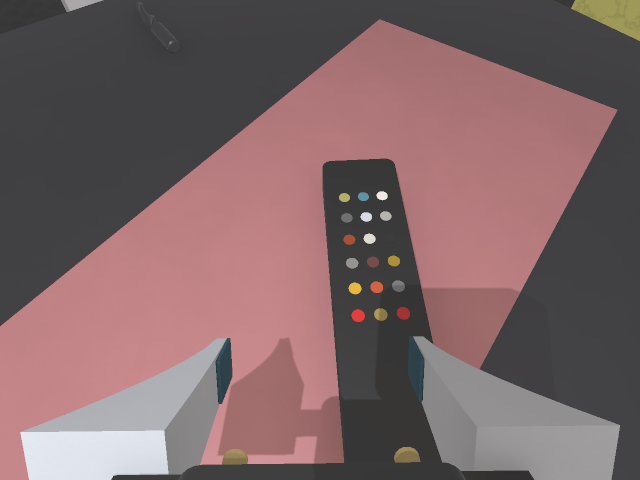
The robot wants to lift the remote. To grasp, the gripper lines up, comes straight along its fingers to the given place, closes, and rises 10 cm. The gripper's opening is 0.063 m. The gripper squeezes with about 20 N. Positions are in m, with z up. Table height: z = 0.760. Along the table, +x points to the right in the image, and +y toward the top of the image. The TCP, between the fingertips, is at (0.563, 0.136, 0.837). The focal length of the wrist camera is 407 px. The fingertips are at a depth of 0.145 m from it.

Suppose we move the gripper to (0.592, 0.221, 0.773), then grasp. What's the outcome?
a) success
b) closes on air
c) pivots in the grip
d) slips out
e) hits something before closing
a

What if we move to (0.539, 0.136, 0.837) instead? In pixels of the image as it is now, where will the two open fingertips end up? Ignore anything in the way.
(164, 357) and (340, 355)

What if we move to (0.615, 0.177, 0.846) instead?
(372, 248) and (532, 246)
